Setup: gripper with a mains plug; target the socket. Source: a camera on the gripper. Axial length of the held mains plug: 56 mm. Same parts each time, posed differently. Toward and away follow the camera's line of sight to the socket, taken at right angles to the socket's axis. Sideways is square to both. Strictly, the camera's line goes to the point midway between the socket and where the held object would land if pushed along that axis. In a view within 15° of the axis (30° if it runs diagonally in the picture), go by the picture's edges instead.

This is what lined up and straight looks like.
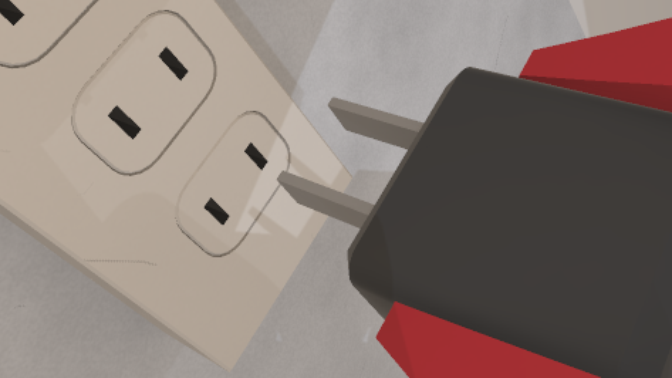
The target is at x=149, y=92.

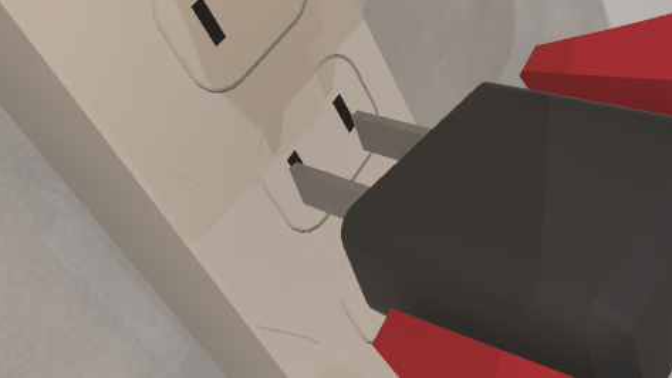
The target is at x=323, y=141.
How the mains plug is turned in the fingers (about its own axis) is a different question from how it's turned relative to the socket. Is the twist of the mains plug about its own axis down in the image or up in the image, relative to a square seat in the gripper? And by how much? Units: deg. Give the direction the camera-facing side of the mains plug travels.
up, 18.0°
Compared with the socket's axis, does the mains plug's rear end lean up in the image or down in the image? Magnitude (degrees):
down, 5.8°
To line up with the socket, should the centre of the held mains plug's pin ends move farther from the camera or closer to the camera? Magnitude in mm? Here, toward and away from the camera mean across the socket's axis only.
farther, 7.6 mm
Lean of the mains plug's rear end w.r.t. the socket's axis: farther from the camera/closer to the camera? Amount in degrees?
closer, 5.2°
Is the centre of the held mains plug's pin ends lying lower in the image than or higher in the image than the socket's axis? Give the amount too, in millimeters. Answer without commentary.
lower, 1.9 mm
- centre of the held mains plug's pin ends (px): x=329, y=155
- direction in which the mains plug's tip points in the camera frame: [-0.74, -0.08, 0.67]

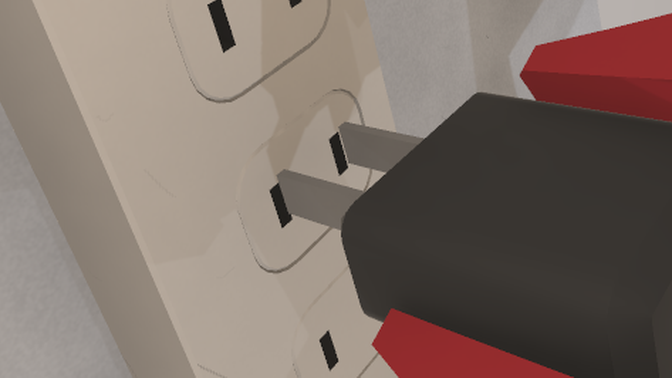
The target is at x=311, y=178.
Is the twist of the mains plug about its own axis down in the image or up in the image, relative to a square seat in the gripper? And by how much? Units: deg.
up, 23.2°
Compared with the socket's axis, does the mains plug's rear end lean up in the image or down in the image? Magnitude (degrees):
up, 2.3°
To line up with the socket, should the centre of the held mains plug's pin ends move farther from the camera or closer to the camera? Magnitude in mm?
farther, 3.8 mm
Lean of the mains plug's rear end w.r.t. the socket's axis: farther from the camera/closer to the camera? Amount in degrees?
closer, 2.4°
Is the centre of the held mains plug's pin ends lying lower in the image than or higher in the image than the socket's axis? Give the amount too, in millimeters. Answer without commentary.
higher, 2.0 mm
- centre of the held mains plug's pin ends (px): x=315, y=165
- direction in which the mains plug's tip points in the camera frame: [-0.79, -0.06, 0.61]

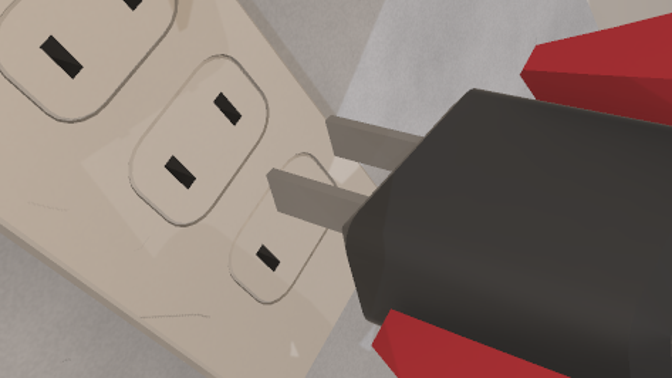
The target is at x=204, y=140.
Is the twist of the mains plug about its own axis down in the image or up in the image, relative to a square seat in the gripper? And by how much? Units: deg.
up, 20.5°
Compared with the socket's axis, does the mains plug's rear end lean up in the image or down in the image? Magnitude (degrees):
up, 2.4°
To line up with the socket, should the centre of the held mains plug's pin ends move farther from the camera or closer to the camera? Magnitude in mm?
farther, 5.4 mm
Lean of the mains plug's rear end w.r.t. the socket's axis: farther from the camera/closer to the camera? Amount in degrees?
farther, 1.6°
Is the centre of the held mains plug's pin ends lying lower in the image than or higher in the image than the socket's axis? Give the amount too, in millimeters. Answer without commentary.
higher, 1.9 mm
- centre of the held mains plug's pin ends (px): x=303, y=161
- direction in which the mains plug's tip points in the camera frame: [-0.84, -0.10, 0.54]

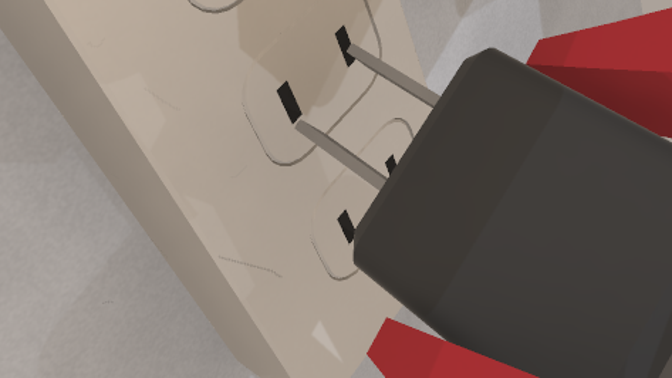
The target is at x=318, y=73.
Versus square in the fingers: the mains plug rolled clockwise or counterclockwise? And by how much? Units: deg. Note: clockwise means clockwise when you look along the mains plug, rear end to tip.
counterclockwise, 17.1°
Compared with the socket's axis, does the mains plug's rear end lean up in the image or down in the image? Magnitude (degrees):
down, 9.5°
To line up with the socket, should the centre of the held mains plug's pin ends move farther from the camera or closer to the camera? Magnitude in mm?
farther, 0.9 mm
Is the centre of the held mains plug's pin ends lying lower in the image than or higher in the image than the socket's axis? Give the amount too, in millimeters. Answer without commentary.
lower, 1.6 mm
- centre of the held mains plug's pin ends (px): x=333, y=91
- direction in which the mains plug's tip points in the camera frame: [-0.74, -0.38, 0.56]

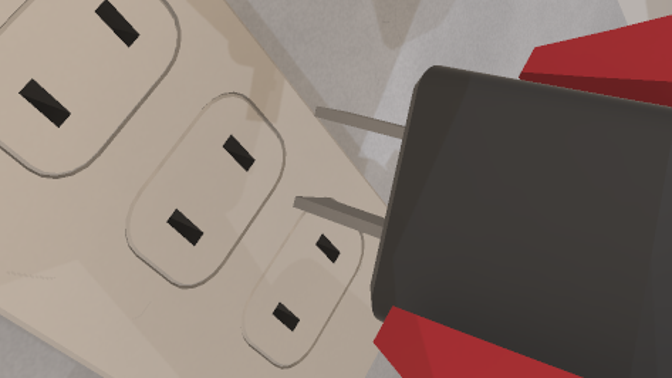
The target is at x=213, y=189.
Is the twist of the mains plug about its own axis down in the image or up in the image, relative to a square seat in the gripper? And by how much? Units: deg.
down, 29.7°
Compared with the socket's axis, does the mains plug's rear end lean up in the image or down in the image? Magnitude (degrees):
up, 0.9°
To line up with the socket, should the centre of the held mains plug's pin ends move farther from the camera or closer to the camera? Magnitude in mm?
closer, 5.1 mm
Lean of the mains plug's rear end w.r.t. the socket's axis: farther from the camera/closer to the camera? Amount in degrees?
closer, 2.0°
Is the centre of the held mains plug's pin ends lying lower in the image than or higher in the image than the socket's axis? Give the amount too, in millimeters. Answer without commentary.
higher, 9.3 mm
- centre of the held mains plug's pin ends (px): x=318, y=157
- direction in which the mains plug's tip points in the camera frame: [-0.78, -0.09, 0.62]

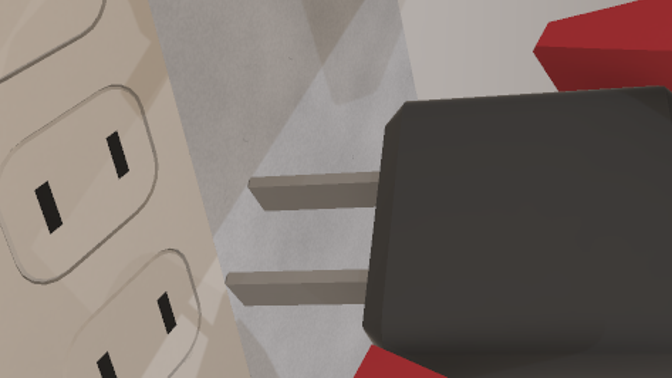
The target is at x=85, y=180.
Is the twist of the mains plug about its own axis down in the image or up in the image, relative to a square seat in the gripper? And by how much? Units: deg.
up, 2.5°
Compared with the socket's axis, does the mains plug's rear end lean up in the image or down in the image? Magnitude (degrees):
up, 11.7°
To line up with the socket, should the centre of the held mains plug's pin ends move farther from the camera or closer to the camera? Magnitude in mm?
closer, 2.4 mm
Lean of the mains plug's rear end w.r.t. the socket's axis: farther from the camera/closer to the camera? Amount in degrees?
farther, 10.8°
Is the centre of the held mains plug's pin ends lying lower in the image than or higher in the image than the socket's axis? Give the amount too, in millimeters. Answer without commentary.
lower, 3.6 mm
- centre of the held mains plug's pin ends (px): x=245, y=240
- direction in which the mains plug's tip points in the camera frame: [-0.98, 0.08, 0.18]

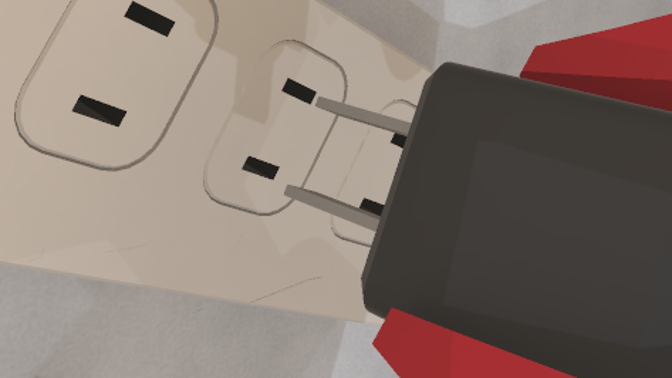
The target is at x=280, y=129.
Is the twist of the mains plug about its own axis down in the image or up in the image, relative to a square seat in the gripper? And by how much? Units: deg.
down, 22.4°
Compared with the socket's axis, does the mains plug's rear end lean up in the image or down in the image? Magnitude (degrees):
up, 7.1°
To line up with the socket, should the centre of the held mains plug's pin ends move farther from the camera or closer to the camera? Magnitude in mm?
farther, 2.2 mm
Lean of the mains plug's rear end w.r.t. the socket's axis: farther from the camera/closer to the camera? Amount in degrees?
farther, 1.6°
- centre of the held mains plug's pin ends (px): x=313, y=148
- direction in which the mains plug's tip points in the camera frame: [-0.80, -0.14, 0.58]
